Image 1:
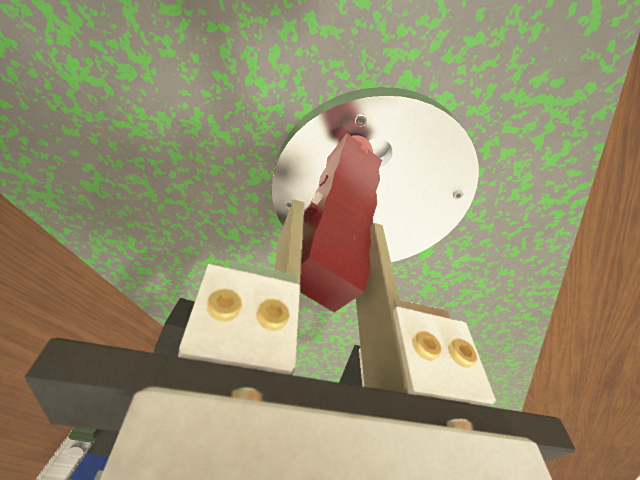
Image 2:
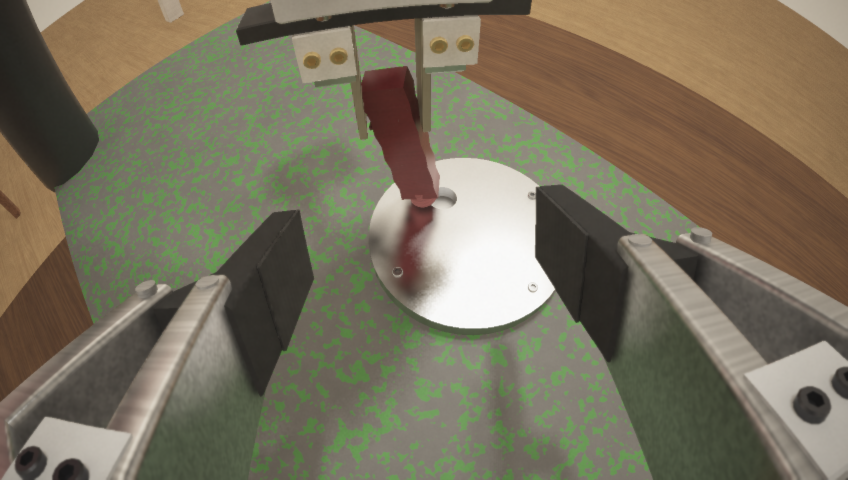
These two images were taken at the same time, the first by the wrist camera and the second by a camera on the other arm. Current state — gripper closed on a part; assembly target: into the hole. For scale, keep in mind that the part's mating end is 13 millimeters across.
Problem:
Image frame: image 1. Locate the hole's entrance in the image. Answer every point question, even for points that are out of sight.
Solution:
(375, 154)
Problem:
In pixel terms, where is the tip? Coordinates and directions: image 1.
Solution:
(356, 150)
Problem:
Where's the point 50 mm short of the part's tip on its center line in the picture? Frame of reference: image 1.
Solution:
(336, 230)
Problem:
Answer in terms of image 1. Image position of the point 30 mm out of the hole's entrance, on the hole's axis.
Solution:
(386, 198)
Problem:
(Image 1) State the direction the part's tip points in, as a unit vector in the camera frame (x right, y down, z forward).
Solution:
[0.19, -0.65, 0.74]
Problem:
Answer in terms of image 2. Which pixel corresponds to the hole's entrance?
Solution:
(442, 198)
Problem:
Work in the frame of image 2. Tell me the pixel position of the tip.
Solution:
(424, 196)
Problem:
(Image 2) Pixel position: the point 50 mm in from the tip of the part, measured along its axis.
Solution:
(398, 121)
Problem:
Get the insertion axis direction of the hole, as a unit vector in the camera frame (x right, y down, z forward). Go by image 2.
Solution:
[0.01, 0.53, 0.85]
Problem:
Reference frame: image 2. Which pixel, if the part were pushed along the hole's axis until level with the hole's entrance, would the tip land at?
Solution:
(424, 200)
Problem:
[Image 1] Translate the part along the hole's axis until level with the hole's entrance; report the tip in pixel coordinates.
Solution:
(355, 146)
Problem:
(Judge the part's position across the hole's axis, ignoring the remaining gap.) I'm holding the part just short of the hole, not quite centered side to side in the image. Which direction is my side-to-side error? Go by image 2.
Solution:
Leftward.
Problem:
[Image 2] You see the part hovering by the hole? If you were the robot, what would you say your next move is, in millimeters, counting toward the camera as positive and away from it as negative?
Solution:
-1.4 mm
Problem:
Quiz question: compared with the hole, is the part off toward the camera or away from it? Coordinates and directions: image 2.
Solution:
Toward it
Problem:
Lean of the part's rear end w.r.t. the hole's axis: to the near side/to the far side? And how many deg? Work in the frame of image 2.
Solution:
near side, 3 degrees
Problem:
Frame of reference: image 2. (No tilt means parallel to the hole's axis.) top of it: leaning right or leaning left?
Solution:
left
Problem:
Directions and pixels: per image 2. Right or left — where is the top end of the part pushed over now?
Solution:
It is pushed over to the left.
